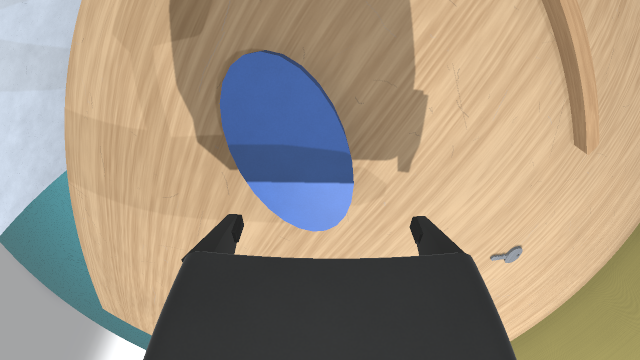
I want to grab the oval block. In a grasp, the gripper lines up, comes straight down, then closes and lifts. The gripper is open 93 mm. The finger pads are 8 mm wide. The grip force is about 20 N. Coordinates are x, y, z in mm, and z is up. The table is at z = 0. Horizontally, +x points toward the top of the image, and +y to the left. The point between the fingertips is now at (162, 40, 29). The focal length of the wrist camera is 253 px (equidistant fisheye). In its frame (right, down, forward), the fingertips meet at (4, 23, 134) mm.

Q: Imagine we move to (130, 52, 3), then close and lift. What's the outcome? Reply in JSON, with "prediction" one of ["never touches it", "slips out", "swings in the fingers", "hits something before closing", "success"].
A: {"prediction": "never touches it"}

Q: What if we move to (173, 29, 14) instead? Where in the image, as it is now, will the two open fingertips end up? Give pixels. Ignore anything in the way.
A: (264, 187) and (423, 189)
